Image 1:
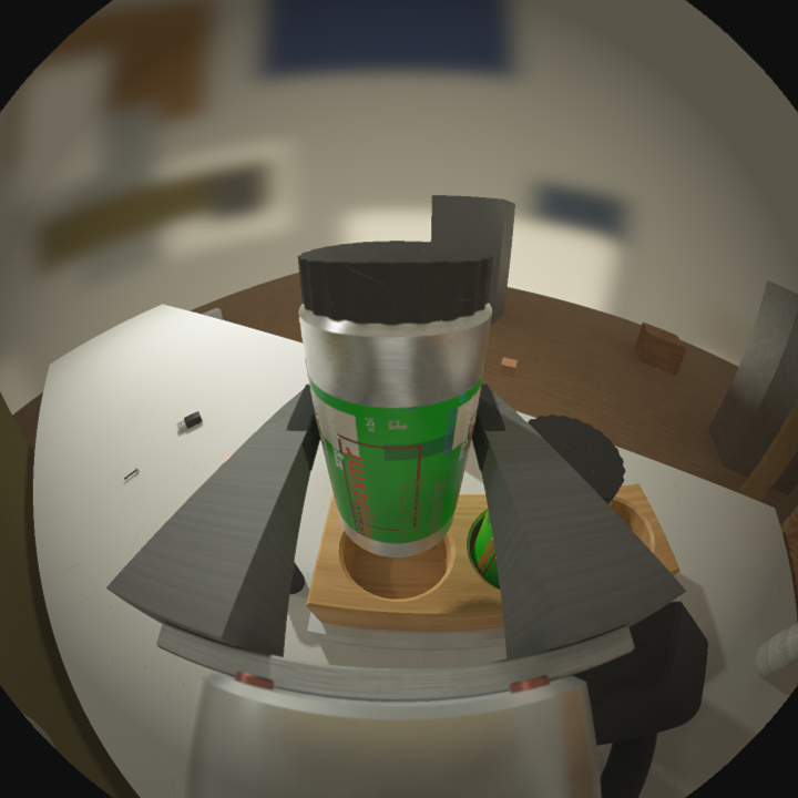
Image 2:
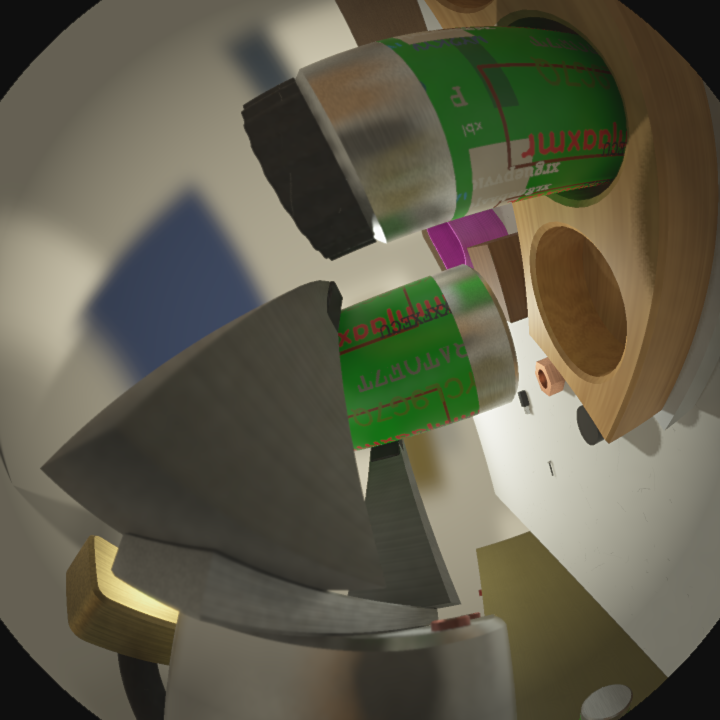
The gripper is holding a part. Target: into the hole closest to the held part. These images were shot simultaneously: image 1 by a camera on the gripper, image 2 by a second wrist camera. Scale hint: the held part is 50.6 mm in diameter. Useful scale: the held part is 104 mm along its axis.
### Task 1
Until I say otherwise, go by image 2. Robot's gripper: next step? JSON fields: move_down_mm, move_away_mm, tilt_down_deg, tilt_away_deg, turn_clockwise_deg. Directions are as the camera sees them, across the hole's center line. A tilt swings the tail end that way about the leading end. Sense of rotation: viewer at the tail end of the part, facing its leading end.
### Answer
{"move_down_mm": 1.0, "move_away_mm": -1.3, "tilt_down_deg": 0, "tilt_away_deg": 0, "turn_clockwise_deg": 0}
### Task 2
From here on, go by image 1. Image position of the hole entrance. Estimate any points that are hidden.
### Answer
(397, 547)
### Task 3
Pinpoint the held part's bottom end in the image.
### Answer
(396, 508)
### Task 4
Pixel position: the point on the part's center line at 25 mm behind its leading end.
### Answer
(396, 471)
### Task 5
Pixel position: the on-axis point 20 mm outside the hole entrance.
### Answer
(396, 528)
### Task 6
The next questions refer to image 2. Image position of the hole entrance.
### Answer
(570, 304)
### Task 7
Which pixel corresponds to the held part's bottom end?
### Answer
(489, 332)
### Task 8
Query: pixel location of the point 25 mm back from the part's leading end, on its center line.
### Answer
(424, 355)
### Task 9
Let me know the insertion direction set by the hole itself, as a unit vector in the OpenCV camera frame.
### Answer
[0.92, -0.33, -0.23]
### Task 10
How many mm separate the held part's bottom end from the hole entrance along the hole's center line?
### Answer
35.0 mm
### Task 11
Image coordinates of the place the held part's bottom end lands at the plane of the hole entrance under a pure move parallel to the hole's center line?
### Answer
(568, 302)
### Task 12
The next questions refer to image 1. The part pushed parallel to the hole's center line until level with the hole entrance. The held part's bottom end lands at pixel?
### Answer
(397, 545)
